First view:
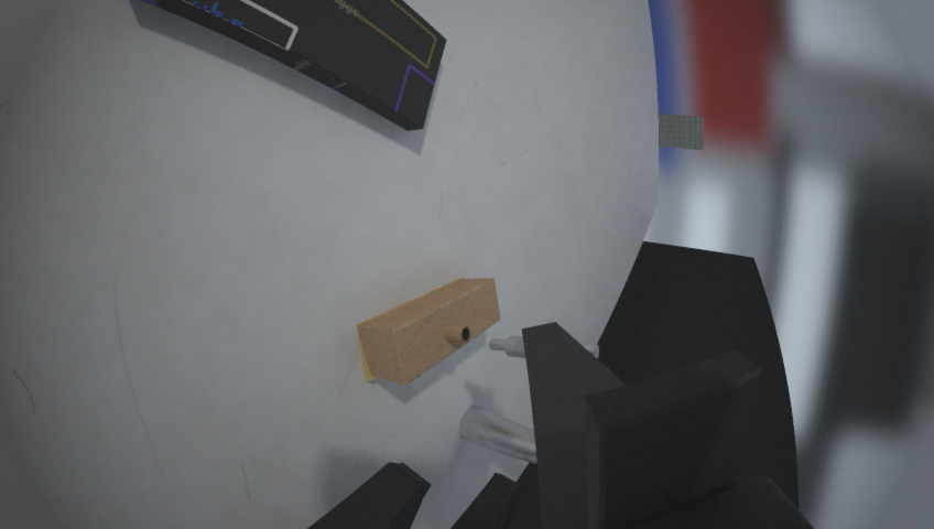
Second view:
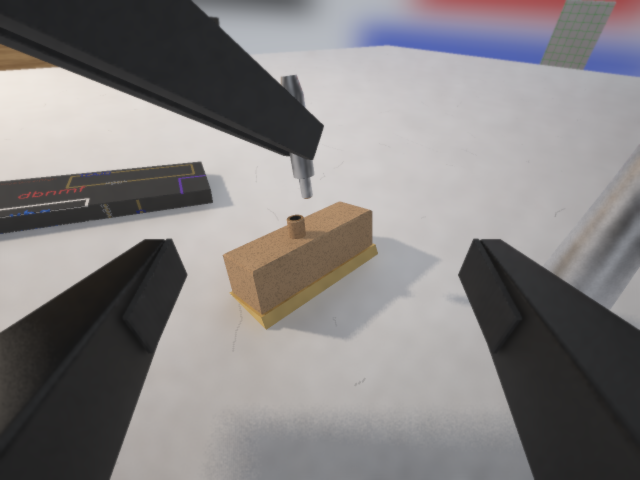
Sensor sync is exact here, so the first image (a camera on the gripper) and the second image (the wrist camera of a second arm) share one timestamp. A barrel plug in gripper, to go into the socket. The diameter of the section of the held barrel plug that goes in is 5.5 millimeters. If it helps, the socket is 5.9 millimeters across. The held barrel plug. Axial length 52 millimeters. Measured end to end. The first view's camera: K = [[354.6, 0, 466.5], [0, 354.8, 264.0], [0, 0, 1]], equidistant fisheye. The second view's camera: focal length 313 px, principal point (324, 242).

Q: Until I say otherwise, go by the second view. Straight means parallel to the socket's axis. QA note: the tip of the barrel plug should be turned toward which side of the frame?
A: Left
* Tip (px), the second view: (307, 197)
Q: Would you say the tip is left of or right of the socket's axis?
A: Right
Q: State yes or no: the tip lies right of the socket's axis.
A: Yes
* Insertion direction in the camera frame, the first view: [-0.80, 0.05, 0.59]
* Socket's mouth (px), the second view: (295, 218)
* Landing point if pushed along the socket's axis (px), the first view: (472, 342)
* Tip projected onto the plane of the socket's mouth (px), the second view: (309, 218)
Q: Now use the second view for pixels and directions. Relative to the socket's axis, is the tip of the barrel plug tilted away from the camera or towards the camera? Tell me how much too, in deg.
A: 1 degree away
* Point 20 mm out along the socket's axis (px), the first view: (501, 337)
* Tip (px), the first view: (491, 344)
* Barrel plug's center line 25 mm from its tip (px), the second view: (299, 144)
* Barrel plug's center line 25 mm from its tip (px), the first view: (538, 348)
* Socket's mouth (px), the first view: (465, 334)
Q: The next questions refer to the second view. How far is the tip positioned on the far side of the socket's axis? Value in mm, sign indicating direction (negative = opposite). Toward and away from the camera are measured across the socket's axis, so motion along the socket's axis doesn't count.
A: -2.0
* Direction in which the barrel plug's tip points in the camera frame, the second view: [0.12, 0.86, 0.50]
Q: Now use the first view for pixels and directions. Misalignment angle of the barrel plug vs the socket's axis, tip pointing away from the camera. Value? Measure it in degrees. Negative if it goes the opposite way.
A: 3
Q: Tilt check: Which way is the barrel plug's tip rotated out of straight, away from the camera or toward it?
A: The tip is rotated 3° away from the camera.
